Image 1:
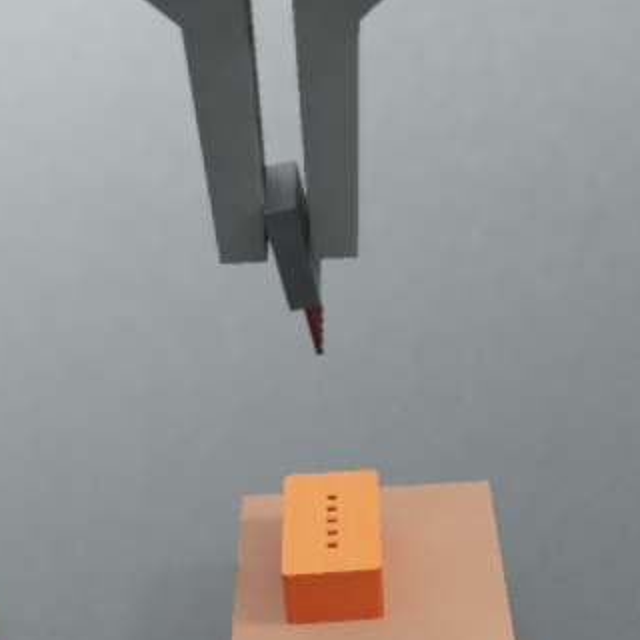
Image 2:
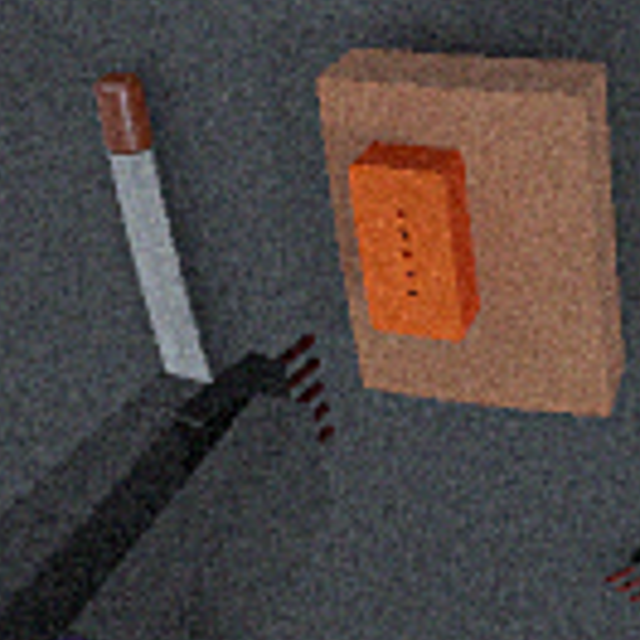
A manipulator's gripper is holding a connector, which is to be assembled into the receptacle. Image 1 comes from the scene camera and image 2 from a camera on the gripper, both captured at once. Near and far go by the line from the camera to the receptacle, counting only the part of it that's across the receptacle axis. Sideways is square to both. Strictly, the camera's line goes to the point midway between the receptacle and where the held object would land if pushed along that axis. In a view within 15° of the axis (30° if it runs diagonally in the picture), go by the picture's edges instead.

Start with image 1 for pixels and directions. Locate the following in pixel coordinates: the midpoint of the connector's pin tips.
(320, 332)
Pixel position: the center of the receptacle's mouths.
(331, 520)
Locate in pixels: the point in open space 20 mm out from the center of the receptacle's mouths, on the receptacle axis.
(323, 409)
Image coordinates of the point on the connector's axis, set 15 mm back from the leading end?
(294, 240)
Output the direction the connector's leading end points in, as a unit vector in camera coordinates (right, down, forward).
[0.18, 0.86, 0.47]
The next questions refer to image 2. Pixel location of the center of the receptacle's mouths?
(405, 256)
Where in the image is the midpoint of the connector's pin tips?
(320, 384)
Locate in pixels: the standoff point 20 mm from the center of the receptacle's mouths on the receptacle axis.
(356, 323)
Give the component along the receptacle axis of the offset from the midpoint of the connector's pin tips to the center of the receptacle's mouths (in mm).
33.5
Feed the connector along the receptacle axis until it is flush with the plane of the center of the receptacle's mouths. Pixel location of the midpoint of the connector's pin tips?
(409, 262)
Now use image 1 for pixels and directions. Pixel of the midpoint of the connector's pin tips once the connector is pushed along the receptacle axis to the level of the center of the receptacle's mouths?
(334, 523)
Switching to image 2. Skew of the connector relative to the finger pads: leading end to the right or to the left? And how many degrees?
Can't tell exactly from this view: somewhere between 1.0° right and 39.0° right. I'd look again from closer, or from another side.
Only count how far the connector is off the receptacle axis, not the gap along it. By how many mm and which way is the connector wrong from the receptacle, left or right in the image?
1.0 mm right
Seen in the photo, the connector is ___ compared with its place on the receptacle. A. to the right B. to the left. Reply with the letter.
A
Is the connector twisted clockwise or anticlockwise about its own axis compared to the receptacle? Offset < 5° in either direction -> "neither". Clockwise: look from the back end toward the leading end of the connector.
neither
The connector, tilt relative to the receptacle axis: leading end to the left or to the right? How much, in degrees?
8.5° right
